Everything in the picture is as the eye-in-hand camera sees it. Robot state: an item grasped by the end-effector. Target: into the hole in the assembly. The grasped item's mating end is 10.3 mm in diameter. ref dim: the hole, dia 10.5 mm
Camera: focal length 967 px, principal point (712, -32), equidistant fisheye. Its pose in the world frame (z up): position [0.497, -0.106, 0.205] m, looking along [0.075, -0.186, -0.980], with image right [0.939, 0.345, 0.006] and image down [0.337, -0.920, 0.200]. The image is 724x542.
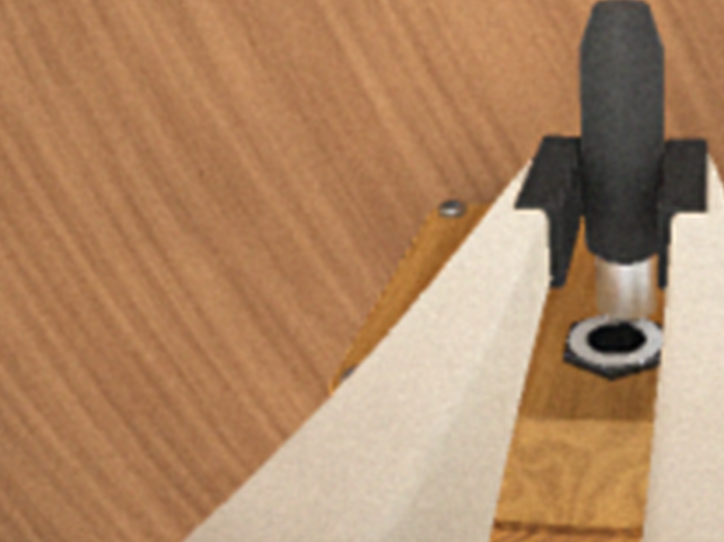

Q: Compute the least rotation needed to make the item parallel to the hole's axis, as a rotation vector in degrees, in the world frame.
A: [0, 0, 0]
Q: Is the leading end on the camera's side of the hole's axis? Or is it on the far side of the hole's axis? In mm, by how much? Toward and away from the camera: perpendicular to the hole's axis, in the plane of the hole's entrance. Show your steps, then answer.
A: Leading end at (627, 312), hole at (616, 339)
Gap along the axis ≈ 2.7 mm
Pushed straight in, it lands at (627, 325)
Its miss has a component of 13.3 px away from the camera
Scale that way ≈ 3.08 px/mm
Offset = 13.3 / 3.08 = 4.3 mm
Answer: Far side, 4.3 mm
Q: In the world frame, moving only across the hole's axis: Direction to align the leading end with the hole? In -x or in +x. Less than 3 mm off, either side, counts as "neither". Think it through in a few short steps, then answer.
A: Move right ≈ -2.1 mm, along [0.94, 0.33, -0.10]
Move away from the camera ≈ -4.3 mm, along [-0.09, -0.03, -1.00]
x: -2.1 × 0.94 + -4.3 × -0.09 = -1.6 mm
Answer: neither
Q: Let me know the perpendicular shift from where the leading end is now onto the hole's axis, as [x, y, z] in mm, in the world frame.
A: [-1.6, -0.6, 4.5]
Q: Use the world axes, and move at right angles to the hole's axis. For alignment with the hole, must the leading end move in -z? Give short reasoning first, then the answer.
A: Move right ≈ -2.1 mm, along [0.94, 0.33, -0.10]
Move away from the camera ≈ -4.3 mm, along [-0.09, -0.03, -1.00]
z: -2.1 × -0.1 + -4.3 × -1.0 = 4.5 mm
Answer: No
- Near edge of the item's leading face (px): (627, 323)
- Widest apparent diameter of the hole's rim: 61 px
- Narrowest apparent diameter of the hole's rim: 33 px
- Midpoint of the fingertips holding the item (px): (625, 174)
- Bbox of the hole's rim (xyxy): [585, 322, 646, 355]
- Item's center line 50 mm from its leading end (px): (621, 37)
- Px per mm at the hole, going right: 5.8
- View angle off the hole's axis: 57°
